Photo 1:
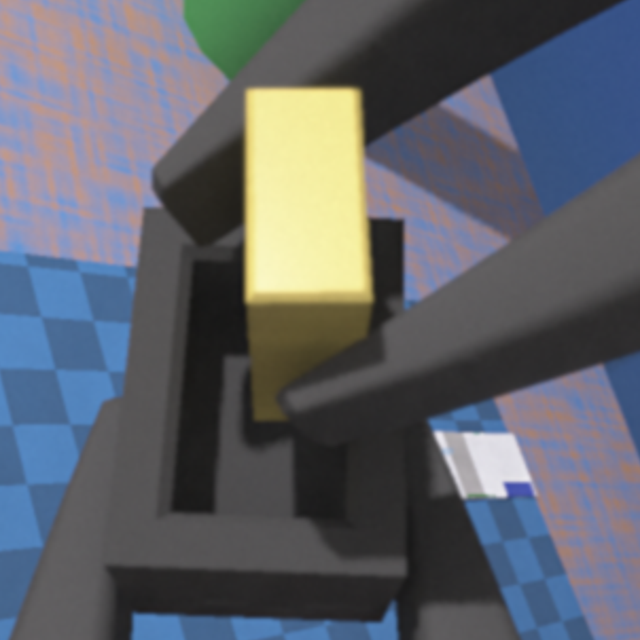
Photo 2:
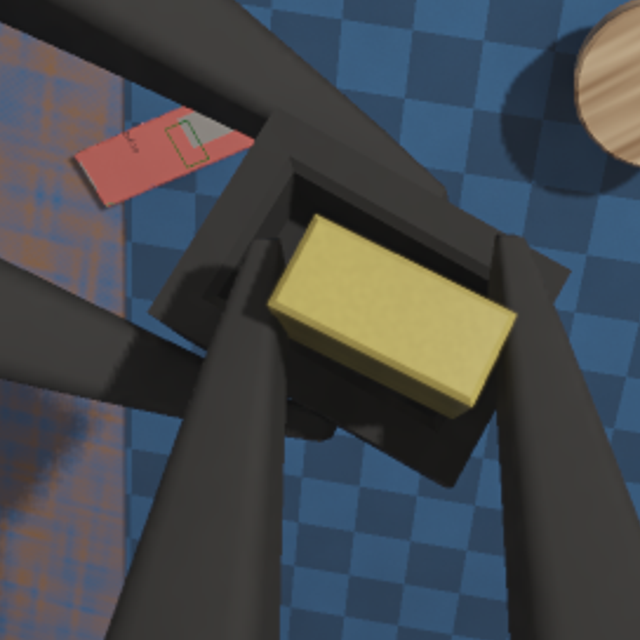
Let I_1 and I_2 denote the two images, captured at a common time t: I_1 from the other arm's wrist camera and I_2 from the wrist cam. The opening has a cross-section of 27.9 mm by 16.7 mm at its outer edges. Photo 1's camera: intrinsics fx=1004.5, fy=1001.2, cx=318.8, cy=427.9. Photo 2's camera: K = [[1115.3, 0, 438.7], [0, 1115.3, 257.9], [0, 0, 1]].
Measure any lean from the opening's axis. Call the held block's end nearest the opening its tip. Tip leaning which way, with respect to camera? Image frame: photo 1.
Toward the camera.
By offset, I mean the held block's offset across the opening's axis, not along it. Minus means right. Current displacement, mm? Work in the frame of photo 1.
-3.5 mm
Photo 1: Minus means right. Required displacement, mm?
3.5 mm
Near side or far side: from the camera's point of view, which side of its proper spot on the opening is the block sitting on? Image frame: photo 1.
Far side
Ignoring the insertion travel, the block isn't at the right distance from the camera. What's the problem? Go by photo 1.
It's too far from the camera.
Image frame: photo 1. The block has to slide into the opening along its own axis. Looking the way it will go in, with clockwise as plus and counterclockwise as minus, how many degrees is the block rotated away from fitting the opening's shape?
-3.2°
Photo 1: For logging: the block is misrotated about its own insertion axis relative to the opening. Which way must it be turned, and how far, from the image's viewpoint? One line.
clockwise 3.2 degrees
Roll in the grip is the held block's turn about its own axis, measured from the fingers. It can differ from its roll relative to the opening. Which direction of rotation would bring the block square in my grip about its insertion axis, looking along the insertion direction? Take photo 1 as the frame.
Counterclockwise
